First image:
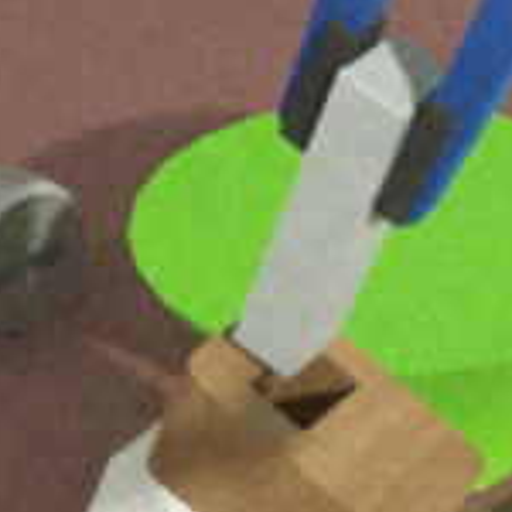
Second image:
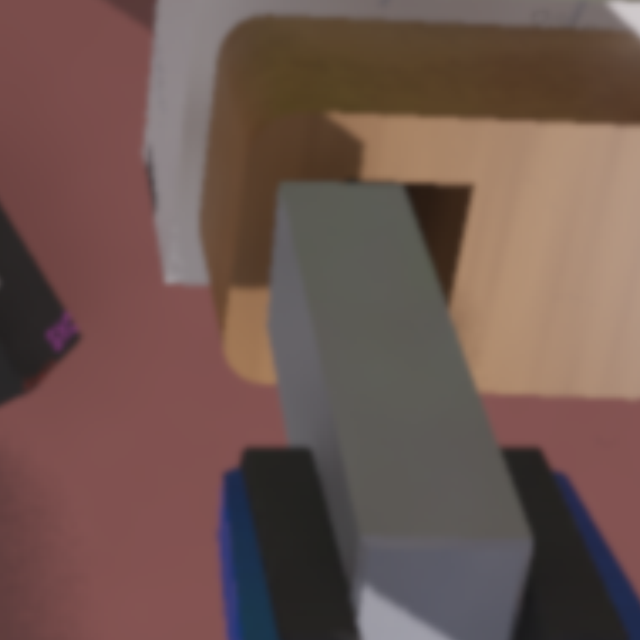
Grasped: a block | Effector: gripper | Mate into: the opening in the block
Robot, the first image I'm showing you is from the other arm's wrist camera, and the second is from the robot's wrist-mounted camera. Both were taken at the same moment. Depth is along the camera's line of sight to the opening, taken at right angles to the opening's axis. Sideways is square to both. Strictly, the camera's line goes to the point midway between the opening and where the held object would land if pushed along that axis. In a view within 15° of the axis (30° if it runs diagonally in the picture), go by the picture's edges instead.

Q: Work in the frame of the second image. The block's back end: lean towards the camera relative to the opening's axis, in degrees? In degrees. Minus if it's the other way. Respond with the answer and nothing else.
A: 1.1

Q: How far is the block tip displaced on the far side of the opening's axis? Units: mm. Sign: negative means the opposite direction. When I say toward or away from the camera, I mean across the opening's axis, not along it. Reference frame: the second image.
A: -4.8

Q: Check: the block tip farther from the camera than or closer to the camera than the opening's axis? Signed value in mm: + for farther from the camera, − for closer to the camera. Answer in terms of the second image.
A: -4.8

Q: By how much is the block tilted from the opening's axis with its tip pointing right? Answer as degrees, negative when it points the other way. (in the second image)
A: 1.9
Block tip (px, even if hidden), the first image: [285, 338]
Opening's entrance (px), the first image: [305, 384]
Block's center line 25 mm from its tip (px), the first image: [330, 233]
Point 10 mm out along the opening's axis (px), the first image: [325, 347]
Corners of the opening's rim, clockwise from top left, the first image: [247, 383], [305, 337], [361, 385], [305, 432]
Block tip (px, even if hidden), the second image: [331, 253]
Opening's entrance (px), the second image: [396, 258]
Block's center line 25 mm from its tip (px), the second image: [367, 386]
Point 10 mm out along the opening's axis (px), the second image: [416, 306]
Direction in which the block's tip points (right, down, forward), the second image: [0.04, -0.55, 0.84]
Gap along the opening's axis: 3.5 mm
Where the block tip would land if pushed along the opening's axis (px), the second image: [326, 237]
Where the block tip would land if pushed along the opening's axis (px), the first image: [279, 351]

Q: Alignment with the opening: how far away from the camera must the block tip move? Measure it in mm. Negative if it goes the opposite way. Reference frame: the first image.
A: -3.9
